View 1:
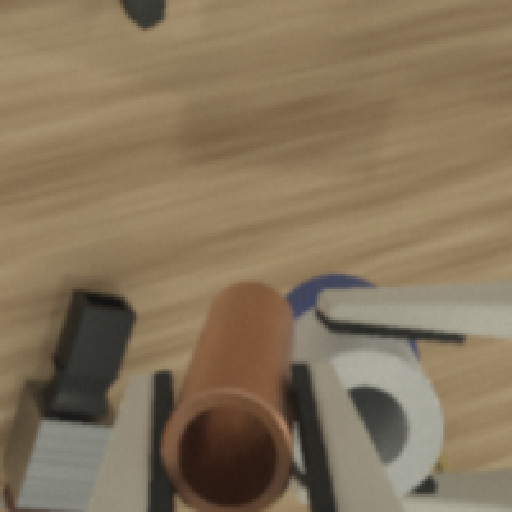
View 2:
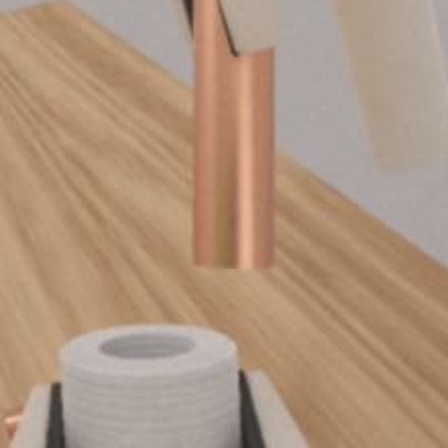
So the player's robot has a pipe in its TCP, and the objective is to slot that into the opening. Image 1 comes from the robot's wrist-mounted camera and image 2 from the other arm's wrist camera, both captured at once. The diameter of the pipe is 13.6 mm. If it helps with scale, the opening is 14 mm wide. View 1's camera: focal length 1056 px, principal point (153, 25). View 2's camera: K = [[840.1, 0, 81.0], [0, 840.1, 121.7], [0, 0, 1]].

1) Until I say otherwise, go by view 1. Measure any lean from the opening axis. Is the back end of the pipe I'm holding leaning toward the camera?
Yes.
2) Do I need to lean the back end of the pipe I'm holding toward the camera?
No.
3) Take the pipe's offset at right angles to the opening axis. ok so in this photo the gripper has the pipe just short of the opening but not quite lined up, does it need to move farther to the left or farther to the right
farther to the right
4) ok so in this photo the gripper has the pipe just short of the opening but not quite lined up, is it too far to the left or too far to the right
too far to the left
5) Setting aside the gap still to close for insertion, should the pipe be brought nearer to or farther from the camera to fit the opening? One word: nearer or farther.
farther
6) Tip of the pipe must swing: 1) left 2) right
1
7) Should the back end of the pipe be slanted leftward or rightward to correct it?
It should be slanted rightward.
